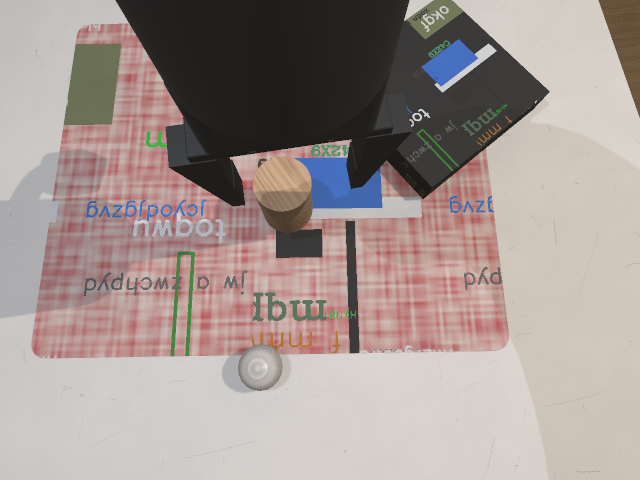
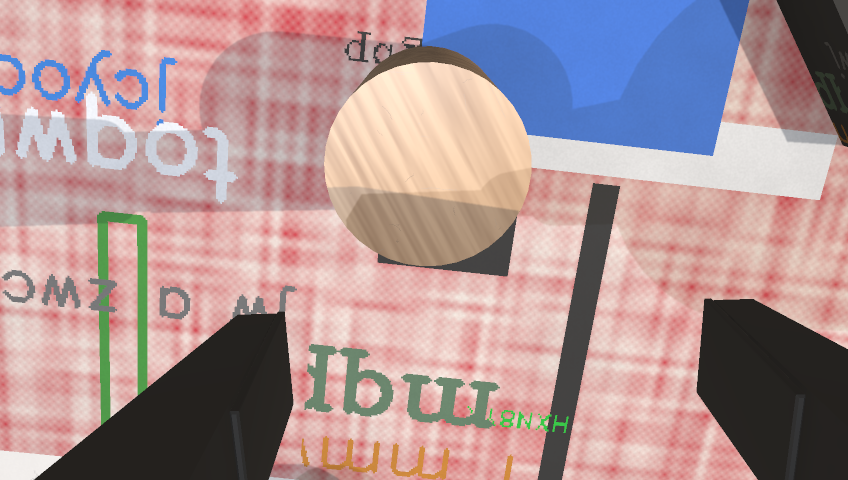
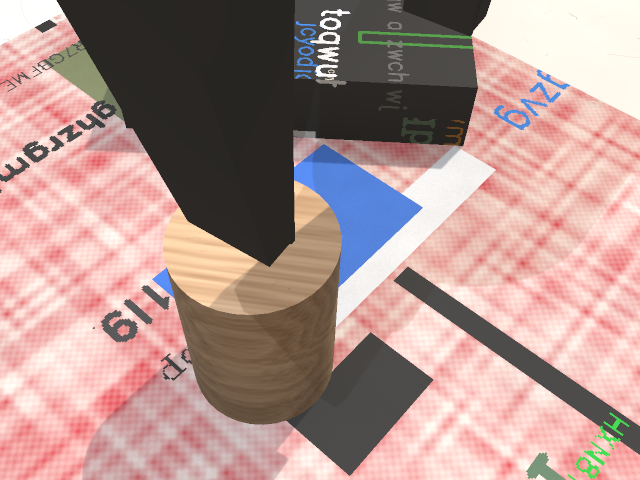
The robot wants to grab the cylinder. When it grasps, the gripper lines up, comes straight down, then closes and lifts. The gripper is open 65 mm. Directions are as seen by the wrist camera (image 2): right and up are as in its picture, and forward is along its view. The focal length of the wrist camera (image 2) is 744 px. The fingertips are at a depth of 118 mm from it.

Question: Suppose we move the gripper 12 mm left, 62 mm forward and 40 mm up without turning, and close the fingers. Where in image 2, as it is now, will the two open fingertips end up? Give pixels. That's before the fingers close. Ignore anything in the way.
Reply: [288, 151] and [556, 142]

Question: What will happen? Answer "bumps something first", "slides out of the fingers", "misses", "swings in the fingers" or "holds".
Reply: holds

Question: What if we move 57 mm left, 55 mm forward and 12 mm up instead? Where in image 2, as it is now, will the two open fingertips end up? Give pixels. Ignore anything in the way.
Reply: [87, 271] and [365, 262]

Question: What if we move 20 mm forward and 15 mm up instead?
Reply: [308, 257] and [660, 246]

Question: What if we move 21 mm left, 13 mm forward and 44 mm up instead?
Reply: [185, 99] and [554, 86]

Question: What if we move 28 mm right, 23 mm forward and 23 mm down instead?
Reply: [457, 461] and [802, 452]

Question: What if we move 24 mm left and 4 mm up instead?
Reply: [137, 334] and [546, 322]

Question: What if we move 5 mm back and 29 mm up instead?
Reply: [283, 172] and [711, 158]
